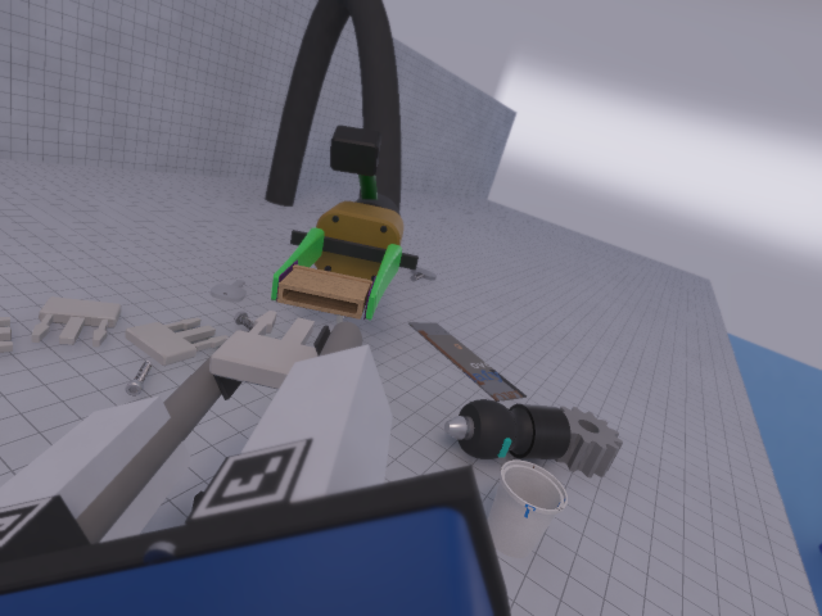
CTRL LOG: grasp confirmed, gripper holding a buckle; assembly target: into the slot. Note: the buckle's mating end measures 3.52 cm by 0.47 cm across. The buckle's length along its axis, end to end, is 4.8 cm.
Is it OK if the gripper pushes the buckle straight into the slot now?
Yes. It's lined up and straight, so slide it straight in.

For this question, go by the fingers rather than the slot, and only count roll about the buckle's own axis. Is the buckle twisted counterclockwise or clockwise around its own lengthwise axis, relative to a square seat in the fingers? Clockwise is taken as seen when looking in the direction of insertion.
clockwise
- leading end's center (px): (305, 324)
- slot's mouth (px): (320, 301)
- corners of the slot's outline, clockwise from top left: (283, 288), (358, 303), (356, 314), (281, 299)
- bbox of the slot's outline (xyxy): [281, 288, 358, 314]
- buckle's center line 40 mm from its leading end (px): (276, 367)
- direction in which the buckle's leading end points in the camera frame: [0.03, -0.33, 0.94]
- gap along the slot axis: 29 mm
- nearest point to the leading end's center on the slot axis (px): (305, 323)
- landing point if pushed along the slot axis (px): (320, 301)
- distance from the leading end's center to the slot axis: 0 mm
